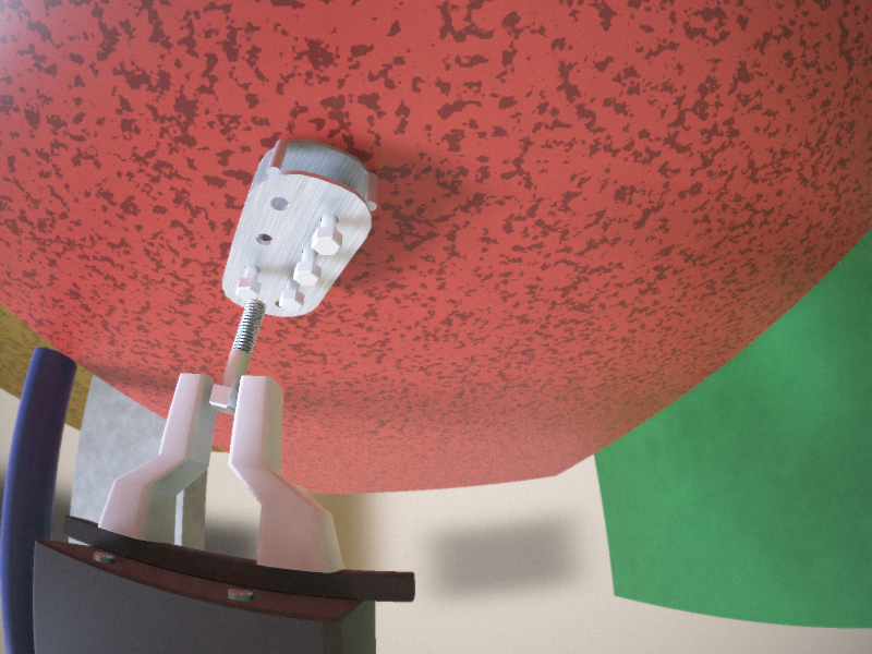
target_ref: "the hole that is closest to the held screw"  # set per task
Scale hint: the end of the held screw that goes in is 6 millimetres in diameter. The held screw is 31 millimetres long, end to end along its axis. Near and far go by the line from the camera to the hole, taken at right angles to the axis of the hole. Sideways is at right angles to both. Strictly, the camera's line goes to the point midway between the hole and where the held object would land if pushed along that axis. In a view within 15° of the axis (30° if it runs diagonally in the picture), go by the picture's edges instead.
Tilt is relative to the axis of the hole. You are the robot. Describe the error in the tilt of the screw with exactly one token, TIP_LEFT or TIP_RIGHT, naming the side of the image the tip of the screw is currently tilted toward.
TIP_RIGHT

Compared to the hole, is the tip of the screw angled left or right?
Right.

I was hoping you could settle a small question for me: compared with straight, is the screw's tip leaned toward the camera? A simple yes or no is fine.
Yes

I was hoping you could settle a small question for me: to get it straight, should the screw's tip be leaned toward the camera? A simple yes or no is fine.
No

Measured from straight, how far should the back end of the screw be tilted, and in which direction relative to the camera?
7°, toward the camera

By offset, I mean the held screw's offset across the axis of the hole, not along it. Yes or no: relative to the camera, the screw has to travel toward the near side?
No
